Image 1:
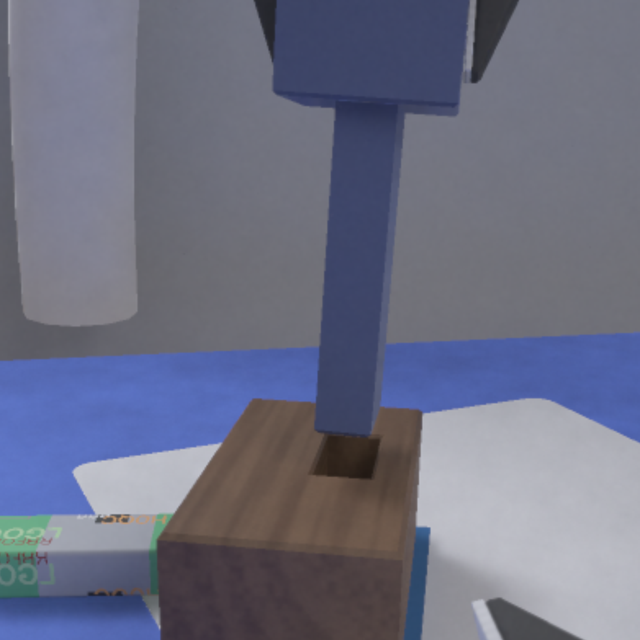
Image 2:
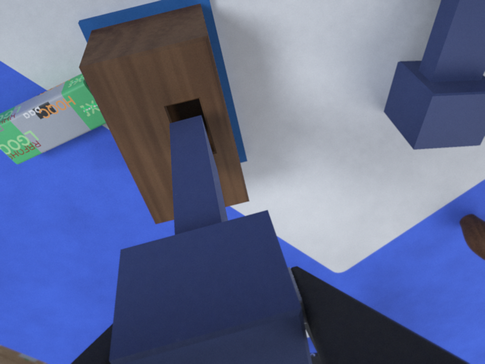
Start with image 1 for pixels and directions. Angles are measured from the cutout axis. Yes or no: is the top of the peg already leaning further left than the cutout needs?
no
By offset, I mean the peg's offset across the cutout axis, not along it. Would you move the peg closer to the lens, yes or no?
No
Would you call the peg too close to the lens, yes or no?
Yes
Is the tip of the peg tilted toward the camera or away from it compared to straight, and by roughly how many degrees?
Toward the camera, 5°
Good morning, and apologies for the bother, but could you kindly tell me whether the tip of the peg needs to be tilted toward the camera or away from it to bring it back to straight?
Away
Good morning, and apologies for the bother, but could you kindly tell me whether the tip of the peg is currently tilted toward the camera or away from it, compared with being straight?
Toward
